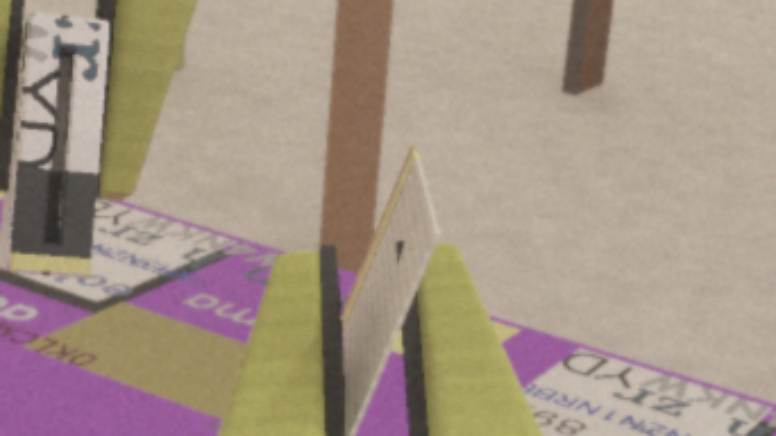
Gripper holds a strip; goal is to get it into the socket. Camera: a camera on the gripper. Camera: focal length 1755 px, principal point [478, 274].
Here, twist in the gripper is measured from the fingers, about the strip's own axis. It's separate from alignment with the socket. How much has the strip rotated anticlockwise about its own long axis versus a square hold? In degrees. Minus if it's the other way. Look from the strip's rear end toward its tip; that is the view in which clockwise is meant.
-26

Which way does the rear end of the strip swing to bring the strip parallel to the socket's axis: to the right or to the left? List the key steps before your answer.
Tip at [379, 228]
50 mm back along its center line: [389, 344]
If it were straight, that would be at [548, 226]
The difference has a component of 150.4 px to the left
At about 12.84 px/mm, that's 150.4 / 12.84 = 11.7 mm
Its rear end leans asin(11.7 / 50) = 14° that way, so its tip points to the right
Answer: right

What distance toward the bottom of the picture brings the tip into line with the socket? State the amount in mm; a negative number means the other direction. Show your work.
Tip at [379, 228], socket at [59, 145]
Gap along the axis ≈ 2.4 mm
Pushed straight in, it lands at [374, 228]
Its miss has a component of 80.4 px toward the bottom of the picture
Scale that way ≈ 9.98 px/mm
Offset = 80.4 / 9.98 = 8.1 mm
Answer: -8.1

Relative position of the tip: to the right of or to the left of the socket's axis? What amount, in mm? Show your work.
Tip at [379, 228], socket at [59, 145]
Gap along the axis ≈ 2.4 mm
Pushed straight in, it lands at [374, 228]
Its miss has a component of 313.7 px to the right
Scale that way ≈ 9.94 px/mm
Offset = 313.7 / 9.94 = 31.6 mm
Answer: 31.6 mm right

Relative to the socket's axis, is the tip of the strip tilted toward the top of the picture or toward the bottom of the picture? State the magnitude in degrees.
10 deg up

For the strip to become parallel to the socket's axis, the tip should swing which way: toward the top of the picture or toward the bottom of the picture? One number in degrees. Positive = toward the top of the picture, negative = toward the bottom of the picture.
-10

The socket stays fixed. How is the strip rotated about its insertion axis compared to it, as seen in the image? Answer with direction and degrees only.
clockwise 16 degrees

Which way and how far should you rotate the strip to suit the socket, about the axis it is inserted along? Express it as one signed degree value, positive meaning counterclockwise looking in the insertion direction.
+16°

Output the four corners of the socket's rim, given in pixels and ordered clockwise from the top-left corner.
[60, 47], [74, 49], [59, 243], [44, 242]

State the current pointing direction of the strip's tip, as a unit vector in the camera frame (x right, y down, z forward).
[-0.07, -0.20, 0.98]

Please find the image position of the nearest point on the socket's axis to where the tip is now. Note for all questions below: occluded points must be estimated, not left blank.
[61, 144]

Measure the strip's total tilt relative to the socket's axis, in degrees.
17

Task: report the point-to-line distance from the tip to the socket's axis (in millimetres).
32.6
